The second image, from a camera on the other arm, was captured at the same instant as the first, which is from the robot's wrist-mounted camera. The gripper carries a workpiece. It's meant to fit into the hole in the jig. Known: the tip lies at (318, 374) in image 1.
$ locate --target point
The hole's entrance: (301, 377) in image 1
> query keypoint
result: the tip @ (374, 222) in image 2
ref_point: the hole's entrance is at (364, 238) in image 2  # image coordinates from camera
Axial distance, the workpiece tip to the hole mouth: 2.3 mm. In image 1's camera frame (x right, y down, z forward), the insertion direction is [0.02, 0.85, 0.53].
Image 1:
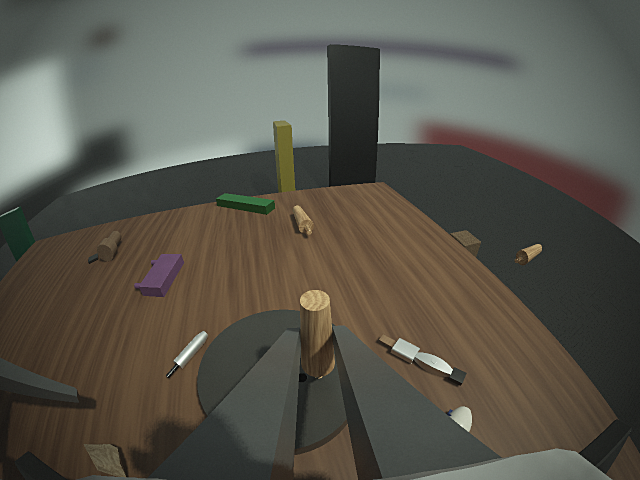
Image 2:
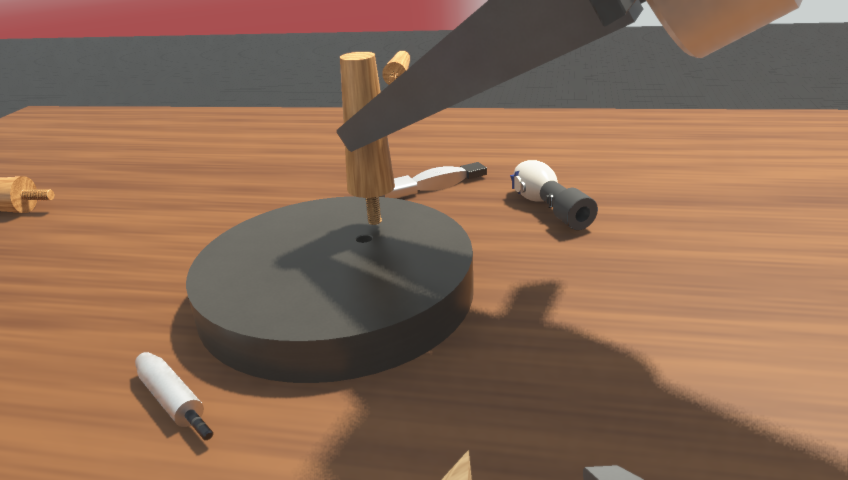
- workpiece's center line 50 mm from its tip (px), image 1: (316, 328)
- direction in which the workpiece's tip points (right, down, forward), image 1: [0.02, 0.85, 0.53]
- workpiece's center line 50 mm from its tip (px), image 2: (363, 109)
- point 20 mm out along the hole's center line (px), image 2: (359, 195)
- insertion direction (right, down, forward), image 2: [0.06, 0.87, 0.48]
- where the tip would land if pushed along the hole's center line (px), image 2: (375, 226)
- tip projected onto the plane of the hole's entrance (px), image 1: (318, 376)
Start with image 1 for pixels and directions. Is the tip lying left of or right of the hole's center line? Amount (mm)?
right, 11 mm
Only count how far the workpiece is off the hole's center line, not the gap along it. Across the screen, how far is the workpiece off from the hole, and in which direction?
11 mm to the right
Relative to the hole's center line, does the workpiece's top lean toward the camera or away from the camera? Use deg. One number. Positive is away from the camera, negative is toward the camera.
0
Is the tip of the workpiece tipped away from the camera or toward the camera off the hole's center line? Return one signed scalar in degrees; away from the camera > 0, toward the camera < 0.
0
